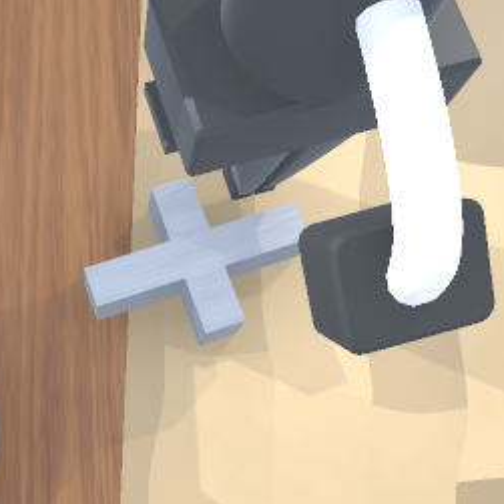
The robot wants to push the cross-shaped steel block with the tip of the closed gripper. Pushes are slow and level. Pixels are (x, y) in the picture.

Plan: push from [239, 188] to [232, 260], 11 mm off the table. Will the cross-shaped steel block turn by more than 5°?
Yes
